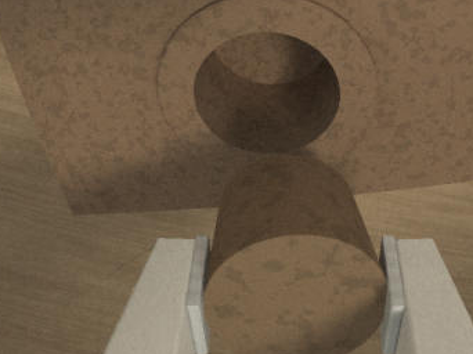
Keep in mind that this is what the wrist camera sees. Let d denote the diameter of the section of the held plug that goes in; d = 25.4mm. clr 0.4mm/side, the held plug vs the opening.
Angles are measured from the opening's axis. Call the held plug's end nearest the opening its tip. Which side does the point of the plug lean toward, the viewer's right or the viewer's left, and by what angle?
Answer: The viewer's left, 4°
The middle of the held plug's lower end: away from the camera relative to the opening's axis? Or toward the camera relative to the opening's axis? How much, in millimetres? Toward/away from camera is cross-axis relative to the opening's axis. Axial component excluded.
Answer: away, 16 mm
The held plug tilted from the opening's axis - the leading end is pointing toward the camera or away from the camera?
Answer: away
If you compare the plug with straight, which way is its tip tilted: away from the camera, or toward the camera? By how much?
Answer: Away from the camera, 9 degrees
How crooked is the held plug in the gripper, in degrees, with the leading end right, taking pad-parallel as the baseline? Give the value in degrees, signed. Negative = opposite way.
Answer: -4
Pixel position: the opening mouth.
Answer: (266, 96)
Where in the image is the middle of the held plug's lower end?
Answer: (287, 212)
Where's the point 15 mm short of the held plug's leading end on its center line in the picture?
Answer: (292, 267)
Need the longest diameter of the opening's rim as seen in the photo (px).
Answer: 146 px
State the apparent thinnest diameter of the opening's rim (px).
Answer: 121 px
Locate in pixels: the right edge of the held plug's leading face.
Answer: (354, 212)
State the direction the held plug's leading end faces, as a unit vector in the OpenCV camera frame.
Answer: [-0.07, -0.36, 0.93]
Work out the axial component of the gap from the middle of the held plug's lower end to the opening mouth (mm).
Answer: 13 mm
